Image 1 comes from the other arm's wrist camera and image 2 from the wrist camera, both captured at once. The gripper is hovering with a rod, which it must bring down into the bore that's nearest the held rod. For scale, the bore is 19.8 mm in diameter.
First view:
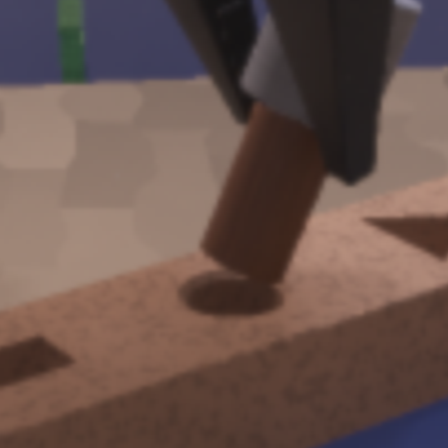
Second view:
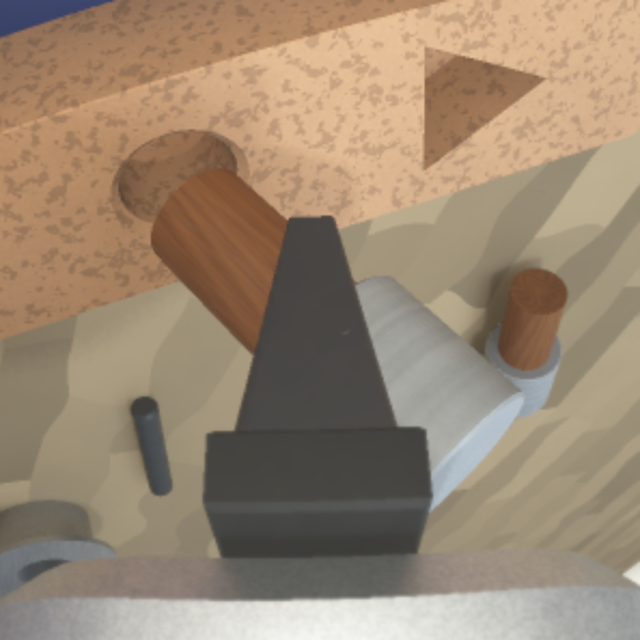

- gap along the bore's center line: 6.3 mm
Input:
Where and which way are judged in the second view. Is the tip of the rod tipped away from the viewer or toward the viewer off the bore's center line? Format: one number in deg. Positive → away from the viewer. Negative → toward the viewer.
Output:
-8
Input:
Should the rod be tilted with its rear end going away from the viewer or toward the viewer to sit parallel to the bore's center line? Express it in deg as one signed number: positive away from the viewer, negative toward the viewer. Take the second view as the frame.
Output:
-8
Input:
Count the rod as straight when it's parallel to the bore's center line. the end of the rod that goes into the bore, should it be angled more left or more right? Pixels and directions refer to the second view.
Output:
right
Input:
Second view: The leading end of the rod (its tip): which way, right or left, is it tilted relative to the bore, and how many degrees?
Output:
Left, 22°
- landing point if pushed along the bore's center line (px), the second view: (188, 188)
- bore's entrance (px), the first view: (235, 292)
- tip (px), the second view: (197, 215)
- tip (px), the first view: (241, 262)
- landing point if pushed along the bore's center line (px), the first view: (242, 292)
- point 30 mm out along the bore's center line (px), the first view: (233, 142)
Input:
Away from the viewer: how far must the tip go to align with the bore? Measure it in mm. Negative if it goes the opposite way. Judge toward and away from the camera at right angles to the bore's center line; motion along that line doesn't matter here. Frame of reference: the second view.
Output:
-0.9
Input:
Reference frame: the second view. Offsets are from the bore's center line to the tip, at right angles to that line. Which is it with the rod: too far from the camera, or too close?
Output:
Too far from the camera, 0.9 mm.
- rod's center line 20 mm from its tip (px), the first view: (281, 165)
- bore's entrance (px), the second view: (180, 186)
